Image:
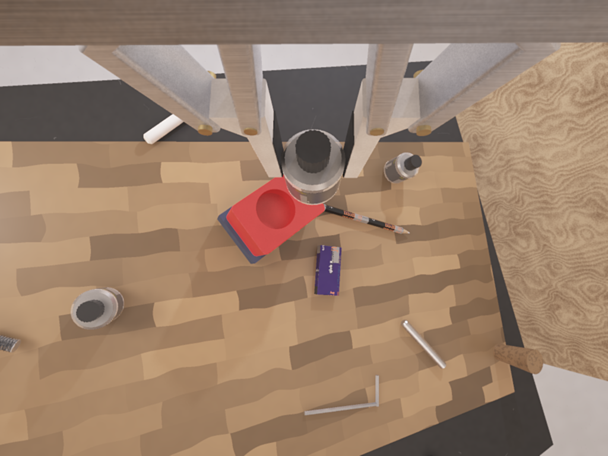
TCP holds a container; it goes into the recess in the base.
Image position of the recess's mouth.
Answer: (276, 208)

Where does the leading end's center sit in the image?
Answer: (312, 179)

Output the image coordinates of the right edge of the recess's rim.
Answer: (295, 210)

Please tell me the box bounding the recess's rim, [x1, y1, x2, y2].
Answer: [255, 189, 295, 229]

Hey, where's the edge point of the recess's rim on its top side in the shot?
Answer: (276, 189)

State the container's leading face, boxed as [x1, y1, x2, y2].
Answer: [289, 157, 336, 202]

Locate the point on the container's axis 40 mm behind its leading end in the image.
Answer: (313, 148)

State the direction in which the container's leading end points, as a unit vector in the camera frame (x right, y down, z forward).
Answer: [0.03, 0.17, 0.99]

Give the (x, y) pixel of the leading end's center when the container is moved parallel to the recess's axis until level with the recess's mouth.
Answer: (273, 208)

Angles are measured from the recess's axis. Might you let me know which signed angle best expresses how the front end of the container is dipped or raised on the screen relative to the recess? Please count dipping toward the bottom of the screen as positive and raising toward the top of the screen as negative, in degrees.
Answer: +2°

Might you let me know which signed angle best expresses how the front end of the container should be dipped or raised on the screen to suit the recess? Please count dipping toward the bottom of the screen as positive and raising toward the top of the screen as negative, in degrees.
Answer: -2°
